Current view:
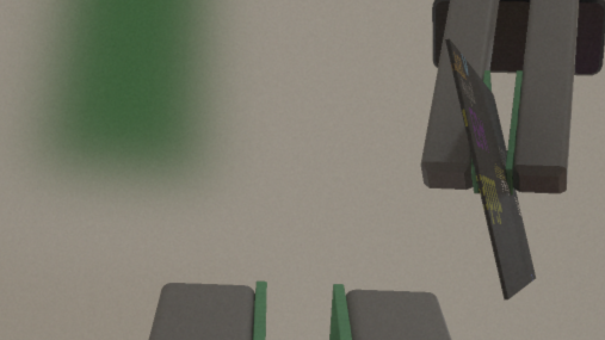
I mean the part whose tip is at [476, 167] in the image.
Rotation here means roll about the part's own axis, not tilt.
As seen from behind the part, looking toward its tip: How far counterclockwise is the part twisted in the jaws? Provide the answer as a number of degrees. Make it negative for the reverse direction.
-15

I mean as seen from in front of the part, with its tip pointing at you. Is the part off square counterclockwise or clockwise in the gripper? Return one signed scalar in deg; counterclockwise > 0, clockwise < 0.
15

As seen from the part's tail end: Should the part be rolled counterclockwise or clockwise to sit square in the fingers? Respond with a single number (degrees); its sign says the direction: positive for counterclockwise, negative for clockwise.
15
